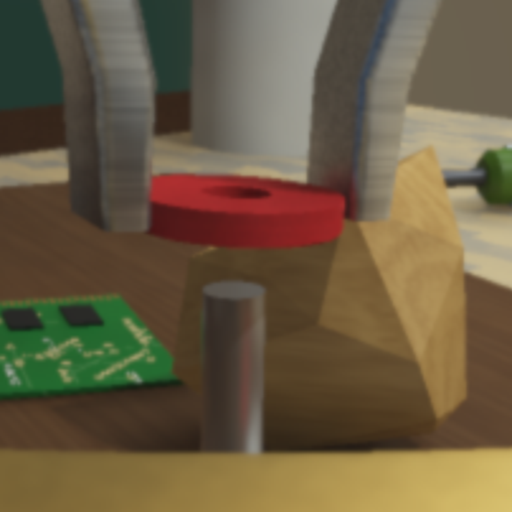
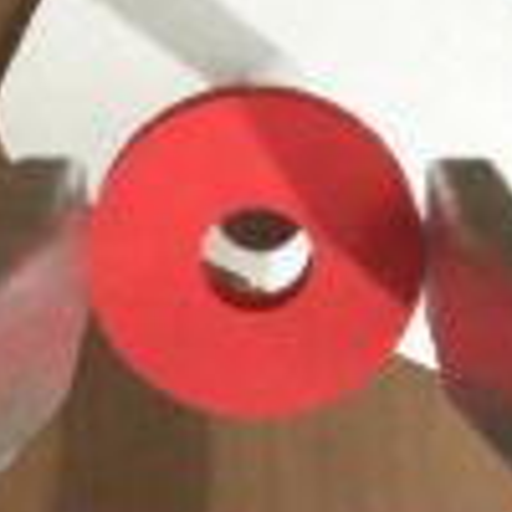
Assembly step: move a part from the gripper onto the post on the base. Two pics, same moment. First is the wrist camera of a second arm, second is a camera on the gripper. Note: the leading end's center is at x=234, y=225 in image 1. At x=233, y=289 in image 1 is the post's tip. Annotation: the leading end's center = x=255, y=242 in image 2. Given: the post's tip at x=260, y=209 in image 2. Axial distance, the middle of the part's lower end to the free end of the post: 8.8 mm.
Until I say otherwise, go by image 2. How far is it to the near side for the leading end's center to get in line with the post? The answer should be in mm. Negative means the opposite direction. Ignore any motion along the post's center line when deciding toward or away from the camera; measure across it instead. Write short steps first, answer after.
Image 2: leading end at x=255, y=242, post at x=260, y=209
Image 1: leading end at x=234, y=225, post at x=233, y=289
Let g be the gap along the axis, d the offset away from image 2's camera, and s the offset to the right in image 2
s ≈ 0.0 mm
In image 2 it looks 2.9 mm out along the axis: 0.33 g + 0.94 d = 2.9
In image 1 it looks 8.5 mm out along the axis: 0.96 g - 0.26 d + 0.09 s = 8.5
Solving: g = 8.8 mm, d = 0.0 mm
So: 0.0
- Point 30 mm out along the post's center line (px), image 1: x=237, y=64
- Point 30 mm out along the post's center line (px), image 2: x=242, y=342
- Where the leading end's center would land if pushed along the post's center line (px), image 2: x=260, y=208
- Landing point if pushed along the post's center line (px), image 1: x=233, y=289
